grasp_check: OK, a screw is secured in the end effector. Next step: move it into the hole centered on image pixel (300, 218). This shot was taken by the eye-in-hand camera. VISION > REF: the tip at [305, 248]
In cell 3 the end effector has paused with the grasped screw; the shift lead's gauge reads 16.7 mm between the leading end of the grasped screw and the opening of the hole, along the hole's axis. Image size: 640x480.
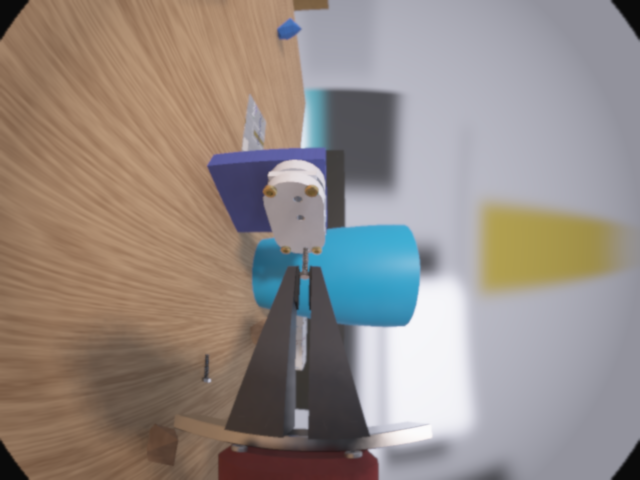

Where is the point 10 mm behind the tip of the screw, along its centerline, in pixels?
[305, 264]
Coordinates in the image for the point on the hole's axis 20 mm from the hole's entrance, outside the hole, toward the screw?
[297, 248]
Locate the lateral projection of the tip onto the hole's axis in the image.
[297, 243]
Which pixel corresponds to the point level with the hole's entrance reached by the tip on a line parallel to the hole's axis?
[308, 223]
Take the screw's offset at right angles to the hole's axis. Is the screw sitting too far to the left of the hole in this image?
No
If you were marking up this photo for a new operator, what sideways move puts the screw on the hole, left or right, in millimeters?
Left, 4.5 mm
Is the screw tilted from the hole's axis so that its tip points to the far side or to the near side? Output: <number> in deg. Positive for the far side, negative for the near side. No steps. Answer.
+4
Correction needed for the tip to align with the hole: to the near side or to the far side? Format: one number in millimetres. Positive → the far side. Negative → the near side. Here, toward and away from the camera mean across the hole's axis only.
-4.3
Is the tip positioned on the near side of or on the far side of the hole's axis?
far side
